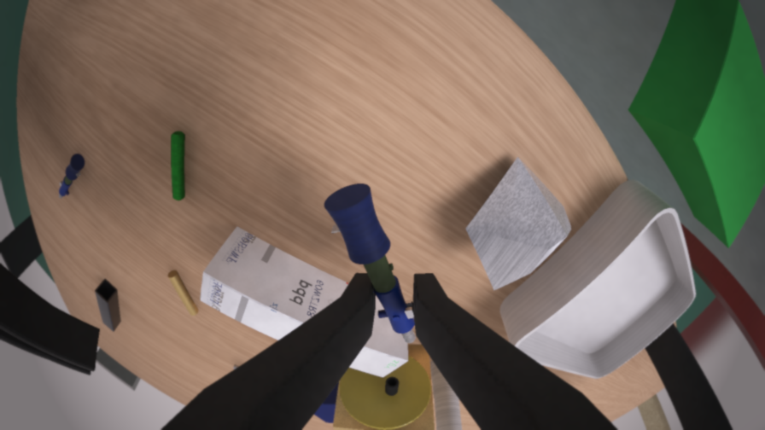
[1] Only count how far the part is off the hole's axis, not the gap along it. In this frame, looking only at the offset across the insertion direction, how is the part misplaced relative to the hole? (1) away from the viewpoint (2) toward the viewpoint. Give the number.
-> 2
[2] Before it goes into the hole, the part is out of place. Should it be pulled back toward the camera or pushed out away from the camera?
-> Pushed out
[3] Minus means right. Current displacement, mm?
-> -6 mm
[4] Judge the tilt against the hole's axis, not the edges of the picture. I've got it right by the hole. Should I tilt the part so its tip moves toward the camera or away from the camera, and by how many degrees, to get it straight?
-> Tip toward the camera, 4°
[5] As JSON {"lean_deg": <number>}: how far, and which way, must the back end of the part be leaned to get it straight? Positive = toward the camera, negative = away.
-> {"lean_deg": -4}
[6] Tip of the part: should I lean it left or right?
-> Left.
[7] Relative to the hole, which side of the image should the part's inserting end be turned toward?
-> Left
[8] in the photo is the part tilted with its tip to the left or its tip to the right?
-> right
